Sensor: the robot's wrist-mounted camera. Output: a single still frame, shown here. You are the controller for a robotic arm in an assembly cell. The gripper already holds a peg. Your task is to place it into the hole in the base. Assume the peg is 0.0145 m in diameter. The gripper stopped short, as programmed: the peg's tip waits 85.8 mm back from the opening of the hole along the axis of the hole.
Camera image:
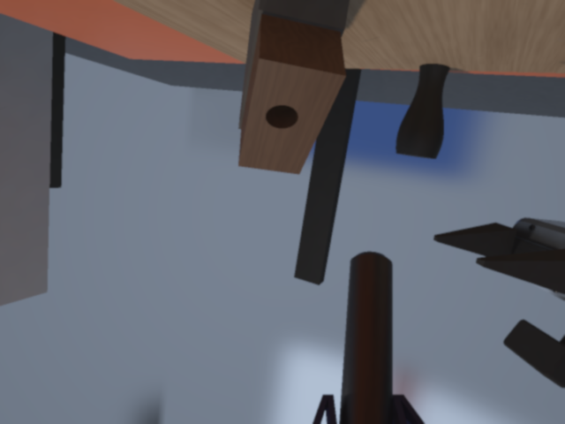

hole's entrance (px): (281, 117)
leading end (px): (371, 258)
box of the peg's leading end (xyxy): [356, 251, 386, 264]
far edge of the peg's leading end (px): (369, 264)
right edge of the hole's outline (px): (298, 115)
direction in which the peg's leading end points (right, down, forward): [0.16, -0.84, 0.52]
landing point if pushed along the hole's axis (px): (349, 86)
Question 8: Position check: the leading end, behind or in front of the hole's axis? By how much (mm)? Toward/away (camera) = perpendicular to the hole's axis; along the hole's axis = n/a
16 mm in front
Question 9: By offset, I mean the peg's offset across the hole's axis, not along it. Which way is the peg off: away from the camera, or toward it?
toward
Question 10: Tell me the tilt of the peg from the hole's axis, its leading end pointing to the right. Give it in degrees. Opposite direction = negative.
9
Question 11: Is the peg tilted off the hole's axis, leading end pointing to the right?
yes
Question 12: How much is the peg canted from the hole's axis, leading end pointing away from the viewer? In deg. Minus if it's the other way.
5
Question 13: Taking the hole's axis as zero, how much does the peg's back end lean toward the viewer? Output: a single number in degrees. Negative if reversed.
5
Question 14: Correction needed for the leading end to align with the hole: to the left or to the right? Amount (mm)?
34 mm left
